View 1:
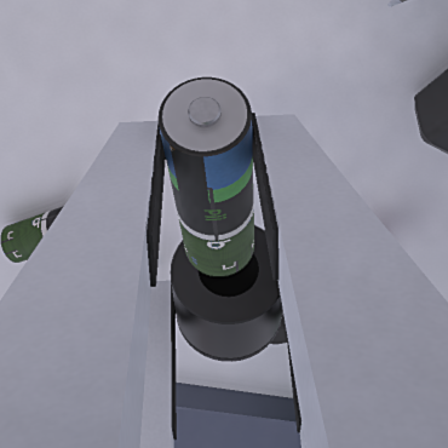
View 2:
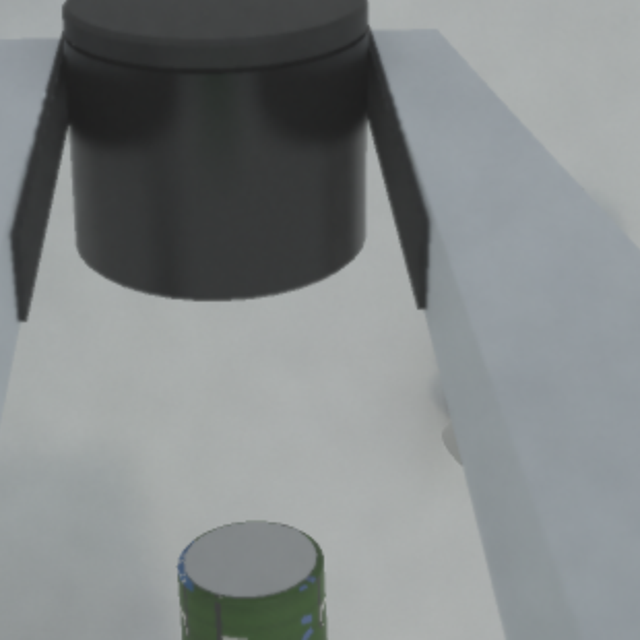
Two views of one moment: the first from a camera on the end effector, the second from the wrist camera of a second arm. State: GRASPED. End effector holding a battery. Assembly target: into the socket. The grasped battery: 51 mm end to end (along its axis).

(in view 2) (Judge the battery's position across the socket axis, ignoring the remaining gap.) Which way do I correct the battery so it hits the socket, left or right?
left
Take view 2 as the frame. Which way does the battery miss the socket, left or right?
right
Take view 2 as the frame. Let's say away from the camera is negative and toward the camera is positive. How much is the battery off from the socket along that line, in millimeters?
+9.5 mm
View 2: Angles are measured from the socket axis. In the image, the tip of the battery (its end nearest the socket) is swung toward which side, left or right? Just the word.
left
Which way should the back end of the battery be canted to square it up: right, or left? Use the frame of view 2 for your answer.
It should be canted left.
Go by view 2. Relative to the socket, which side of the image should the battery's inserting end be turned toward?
Right
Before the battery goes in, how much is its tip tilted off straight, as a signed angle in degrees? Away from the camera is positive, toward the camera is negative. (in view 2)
+6°
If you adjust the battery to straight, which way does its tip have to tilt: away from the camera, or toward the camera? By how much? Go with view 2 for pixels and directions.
Toward the camera, 6 degrees
